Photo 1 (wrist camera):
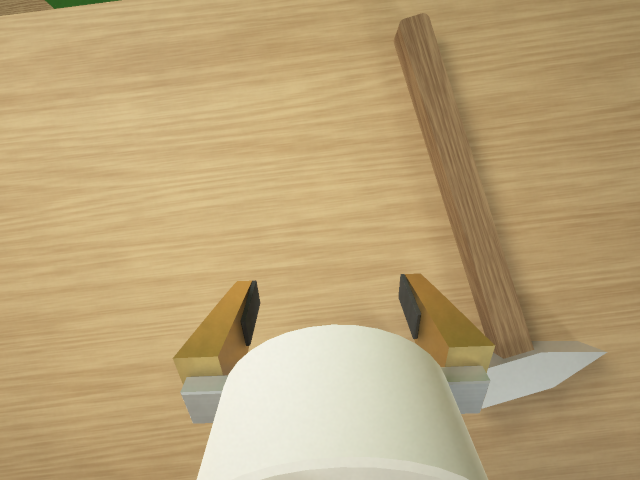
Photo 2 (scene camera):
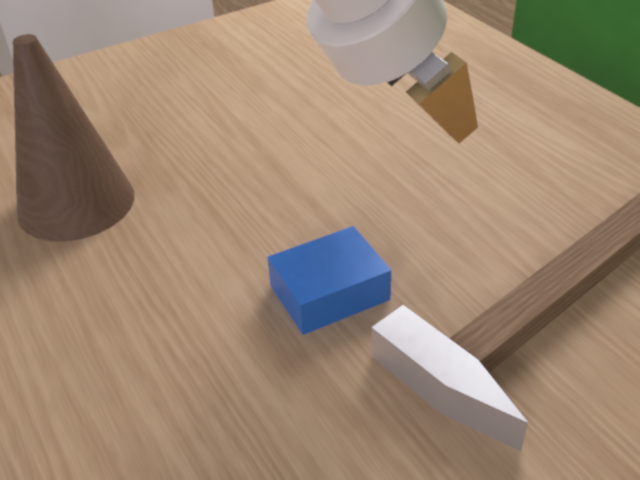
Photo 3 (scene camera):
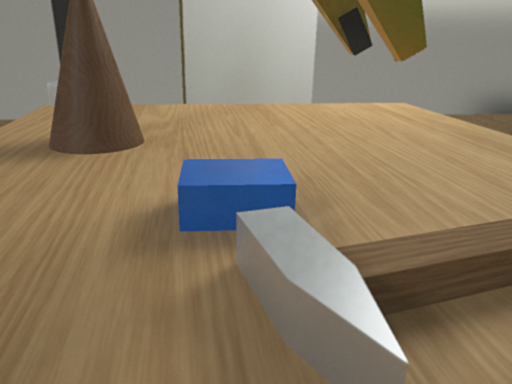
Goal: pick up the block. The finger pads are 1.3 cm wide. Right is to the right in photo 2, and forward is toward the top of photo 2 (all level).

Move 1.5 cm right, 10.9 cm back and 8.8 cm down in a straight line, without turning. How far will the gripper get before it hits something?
About 9.9 cm
